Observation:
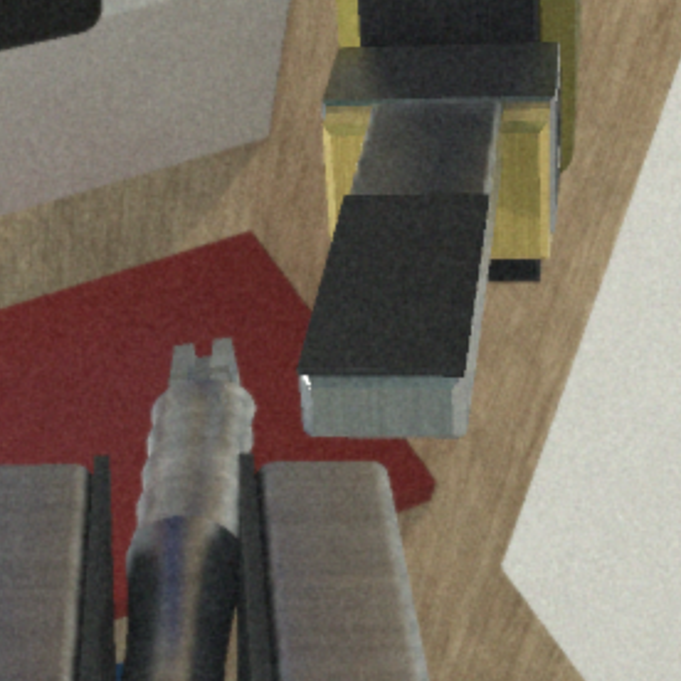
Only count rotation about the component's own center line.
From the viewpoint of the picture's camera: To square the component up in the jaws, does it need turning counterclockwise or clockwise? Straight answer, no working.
Clockwise
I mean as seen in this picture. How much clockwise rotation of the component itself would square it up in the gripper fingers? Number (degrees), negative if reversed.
11
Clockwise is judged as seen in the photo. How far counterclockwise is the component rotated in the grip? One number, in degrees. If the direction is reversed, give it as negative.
11
